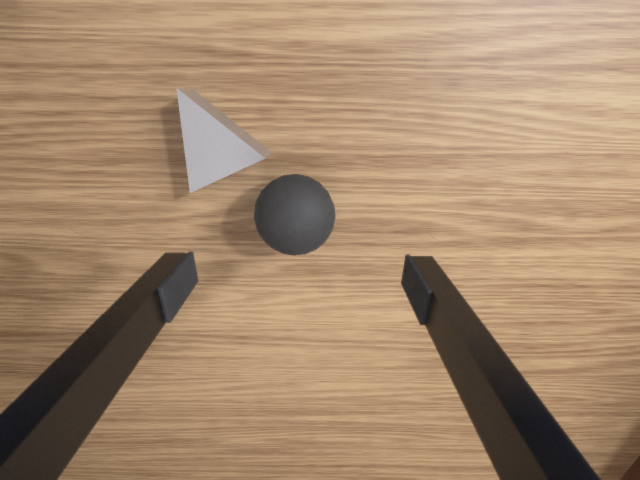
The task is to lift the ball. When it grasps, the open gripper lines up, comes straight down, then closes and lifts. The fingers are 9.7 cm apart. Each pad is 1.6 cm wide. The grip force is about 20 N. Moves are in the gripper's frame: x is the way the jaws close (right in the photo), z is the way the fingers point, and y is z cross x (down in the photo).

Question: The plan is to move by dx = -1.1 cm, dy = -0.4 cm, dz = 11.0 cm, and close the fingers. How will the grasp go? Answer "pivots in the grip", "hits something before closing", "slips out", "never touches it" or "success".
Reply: slips out
